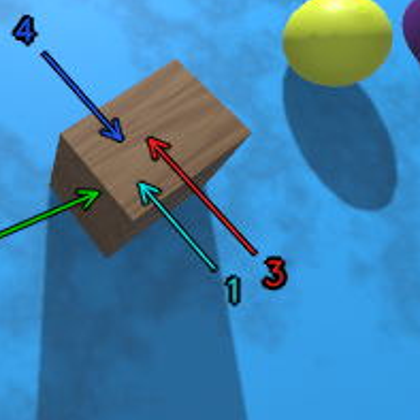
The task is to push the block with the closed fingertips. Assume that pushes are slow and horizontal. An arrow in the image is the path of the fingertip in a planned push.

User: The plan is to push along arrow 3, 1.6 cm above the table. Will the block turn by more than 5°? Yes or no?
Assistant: Yes
